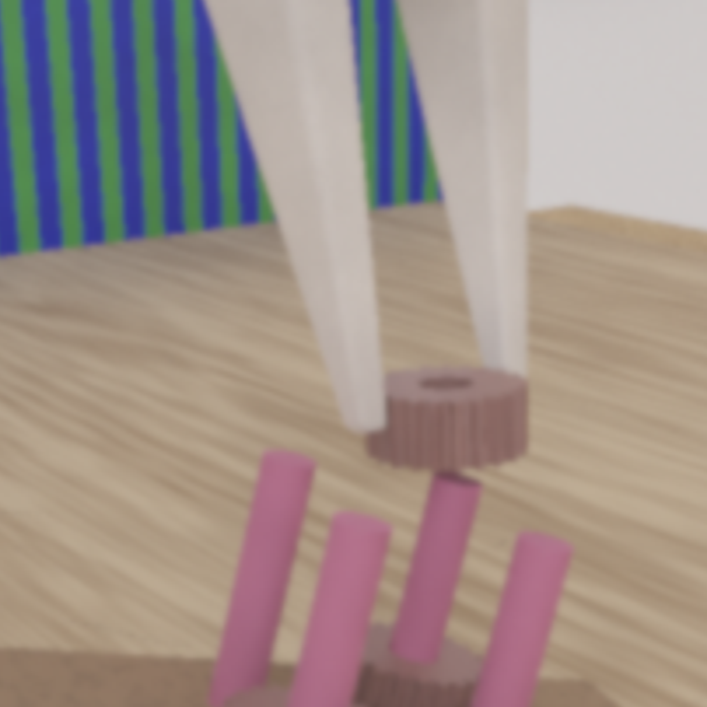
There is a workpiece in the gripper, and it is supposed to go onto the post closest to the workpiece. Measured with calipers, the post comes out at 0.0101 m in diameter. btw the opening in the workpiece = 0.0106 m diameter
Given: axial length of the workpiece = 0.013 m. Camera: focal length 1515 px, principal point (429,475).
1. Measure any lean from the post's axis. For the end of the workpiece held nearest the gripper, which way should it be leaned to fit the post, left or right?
right
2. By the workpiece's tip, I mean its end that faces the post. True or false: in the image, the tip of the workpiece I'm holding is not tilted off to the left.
True
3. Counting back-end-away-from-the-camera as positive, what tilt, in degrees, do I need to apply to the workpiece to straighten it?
5 degrees
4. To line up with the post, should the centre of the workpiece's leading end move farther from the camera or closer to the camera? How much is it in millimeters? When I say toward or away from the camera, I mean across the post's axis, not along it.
Hard to tell from this view: somewhere between 11.0 mm closer and 2.0 mm farther. I'd look again from closer, or from another side.
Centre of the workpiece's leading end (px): (447,449)
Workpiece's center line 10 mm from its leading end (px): (446,398)
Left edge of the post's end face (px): (432,472)
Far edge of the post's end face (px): (459,473)
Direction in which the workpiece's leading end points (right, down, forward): [0.02, 0.96, 0.29]
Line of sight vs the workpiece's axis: 74 degrees
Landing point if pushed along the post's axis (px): (441,472)
